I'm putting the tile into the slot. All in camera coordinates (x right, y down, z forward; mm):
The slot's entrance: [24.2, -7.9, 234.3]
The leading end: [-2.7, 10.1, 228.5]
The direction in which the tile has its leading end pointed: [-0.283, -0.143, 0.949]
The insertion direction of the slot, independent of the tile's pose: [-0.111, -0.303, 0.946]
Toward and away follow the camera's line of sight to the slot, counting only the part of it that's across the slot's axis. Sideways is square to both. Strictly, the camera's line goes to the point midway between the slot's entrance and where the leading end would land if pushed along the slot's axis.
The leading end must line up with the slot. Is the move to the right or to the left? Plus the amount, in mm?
32 mm right
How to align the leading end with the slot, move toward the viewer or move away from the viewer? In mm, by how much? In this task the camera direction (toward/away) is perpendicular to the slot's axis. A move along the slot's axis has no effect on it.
2 mm toward
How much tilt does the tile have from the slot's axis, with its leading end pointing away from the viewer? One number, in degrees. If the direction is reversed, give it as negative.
4
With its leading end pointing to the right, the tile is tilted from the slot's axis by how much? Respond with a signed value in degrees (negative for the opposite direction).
-13
